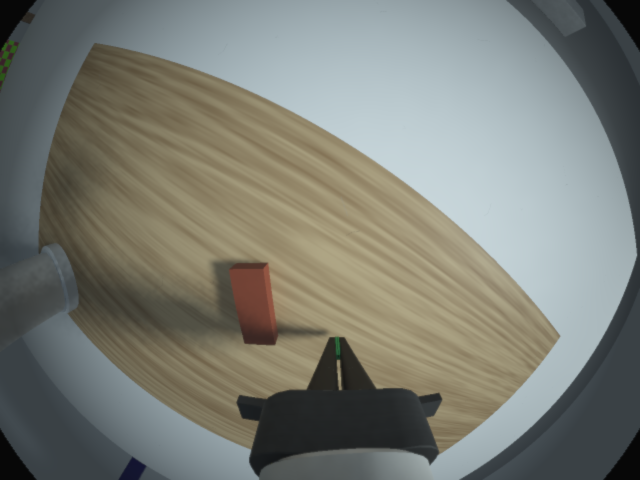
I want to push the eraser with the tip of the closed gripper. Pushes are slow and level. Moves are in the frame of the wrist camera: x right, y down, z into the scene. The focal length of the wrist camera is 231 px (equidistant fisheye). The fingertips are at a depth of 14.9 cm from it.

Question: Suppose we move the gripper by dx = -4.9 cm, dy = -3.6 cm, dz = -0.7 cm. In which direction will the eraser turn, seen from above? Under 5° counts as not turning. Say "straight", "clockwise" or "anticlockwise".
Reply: anticlockwise

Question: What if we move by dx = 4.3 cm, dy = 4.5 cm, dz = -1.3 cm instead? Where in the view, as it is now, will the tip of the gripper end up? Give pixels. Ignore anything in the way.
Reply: (395, 395)

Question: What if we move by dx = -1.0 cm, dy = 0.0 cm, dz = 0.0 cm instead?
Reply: (321, 339)
